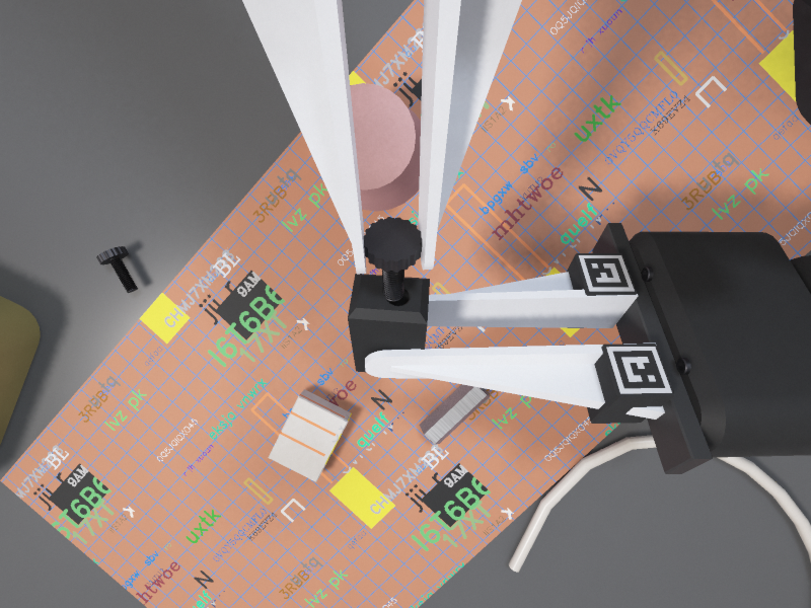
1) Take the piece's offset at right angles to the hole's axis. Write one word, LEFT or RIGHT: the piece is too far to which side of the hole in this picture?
LEFT
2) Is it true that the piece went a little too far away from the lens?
Yes
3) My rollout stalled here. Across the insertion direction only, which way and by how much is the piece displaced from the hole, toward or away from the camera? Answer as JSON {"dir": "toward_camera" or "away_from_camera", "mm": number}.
{"dir": "away_from_camera", "mm": 0.7}
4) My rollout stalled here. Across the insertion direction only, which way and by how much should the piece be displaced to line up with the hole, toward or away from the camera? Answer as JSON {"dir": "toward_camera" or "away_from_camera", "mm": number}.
{"dir": "toward_camera", "mm": 0.7}
